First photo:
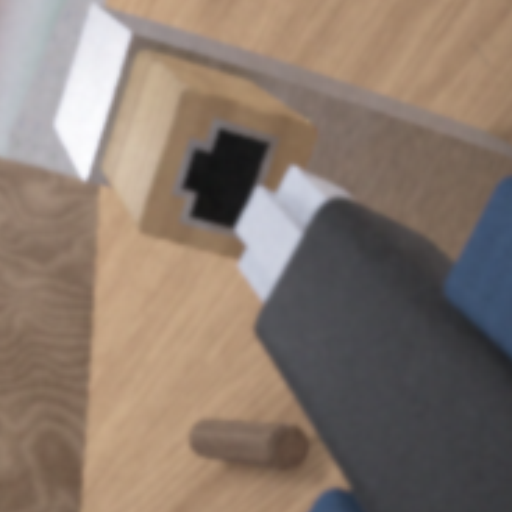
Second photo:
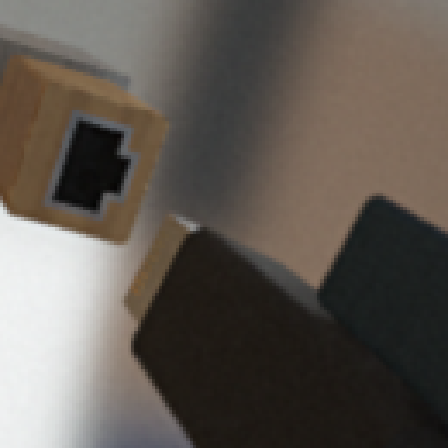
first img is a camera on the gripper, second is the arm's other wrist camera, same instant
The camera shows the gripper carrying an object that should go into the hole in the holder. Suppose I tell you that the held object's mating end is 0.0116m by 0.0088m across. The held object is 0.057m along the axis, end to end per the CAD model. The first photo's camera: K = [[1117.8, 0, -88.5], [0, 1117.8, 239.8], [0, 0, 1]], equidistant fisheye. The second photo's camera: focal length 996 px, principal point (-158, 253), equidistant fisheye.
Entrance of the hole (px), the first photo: (229, 179)
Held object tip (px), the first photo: (290, 226)
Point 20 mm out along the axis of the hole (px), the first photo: (276, 229)
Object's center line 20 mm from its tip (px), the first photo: (364, 311)
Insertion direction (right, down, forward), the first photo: [0.00, -0.33, 0.95]
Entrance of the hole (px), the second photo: (88, 166)
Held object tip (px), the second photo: (168, 267)
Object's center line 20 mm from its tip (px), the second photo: (227, 329)
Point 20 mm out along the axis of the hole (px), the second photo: (126, 206)
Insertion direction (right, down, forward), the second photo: [0.00, -0.33, 0.95]
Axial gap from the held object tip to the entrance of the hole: 31.0 mm
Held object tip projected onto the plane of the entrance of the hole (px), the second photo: (102, 193)
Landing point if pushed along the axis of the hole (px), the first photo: (213, 149)
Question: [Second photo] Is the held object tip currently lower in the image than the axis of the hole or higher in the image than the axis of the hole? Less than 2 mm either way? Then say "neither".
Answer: Lower
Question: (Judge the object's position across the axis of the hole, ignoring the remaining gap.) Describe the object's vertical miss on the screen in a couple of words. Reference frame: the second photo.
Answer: Too far down
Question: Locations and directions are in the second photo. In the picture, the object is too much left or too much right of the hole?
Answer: Too much right
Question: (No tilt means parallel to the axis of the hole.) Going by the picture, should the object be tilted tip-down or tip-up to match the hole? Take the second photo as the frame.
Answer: tip-up
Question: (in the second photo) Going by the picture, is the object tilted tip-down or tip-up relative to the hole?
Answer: tip-down
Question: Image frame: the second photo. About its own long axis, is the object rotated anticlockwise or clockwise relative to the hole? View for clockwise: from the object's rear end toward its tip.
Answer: Clockwise
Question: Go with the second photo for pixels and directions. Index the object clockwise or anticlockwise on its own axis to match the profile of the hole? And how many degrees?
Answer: 8.0° anticlockwise
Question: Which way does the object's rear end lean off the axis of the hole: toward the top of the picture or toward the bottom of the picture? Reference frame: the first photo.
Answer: Down
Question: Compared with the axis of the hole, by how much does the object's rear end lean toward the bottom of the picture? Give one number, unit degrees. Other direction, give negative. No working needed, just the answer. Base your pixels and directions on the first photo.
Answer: 2.7
